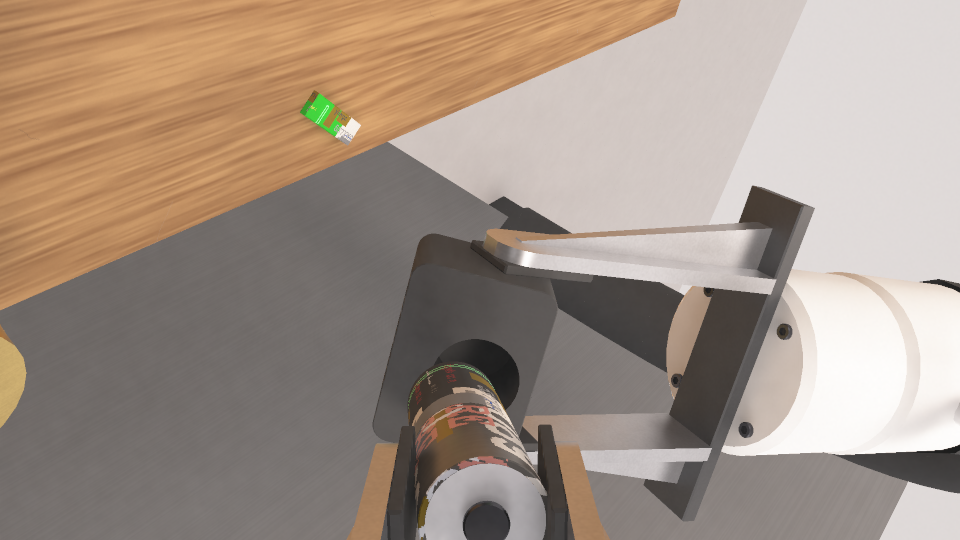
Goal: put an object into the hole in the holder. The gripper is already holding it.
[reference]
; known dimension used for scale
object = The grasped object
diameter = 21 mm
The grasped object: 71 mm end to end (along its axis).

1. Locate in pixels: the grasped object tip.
[452, 404]
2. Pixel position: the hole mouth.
[475, 380]
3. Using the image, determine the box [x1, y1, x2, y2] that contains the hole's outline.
[430, 339, 519, 420]
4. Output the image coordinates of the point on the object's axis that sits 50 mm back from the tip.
[473, 478]
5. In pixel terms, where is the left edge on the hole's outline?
[430, 379]
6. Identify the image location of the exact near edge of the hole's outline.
[476, 339]
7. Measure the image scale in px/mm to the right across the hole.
4.0
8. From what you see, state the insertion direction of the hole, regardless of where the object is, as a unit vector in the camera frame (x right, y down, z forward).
[-0.01, -0.28, 0.96]
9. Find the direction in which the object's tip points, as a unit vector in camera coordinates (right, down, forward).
[-0.11, -0.11, 0.99]
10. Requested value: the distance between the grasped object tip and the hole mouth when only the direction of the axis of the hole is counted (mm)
11.7 mm
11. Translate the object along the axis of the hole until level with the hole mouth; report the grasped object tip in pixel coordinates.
[453, 384]
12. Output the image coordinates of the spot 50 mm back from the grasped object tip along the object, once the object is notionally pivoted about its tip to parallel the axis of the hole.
[445, 525]
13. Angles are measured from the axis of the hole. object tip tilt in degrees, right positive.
-5
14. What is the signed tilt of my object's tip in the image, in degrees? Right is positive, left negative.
-5°
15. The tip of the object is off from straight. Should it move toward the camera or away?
toward
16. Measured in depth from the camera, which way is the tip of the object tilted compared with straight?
Away from the camera
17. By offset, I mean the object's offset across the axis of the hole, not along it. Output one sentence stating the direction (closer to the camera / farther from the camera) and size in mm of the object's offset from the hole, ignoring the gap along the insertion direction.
The object is 1.1 mm farther from the camera.
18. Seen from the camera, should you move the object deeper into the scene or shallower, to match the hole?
Shallower
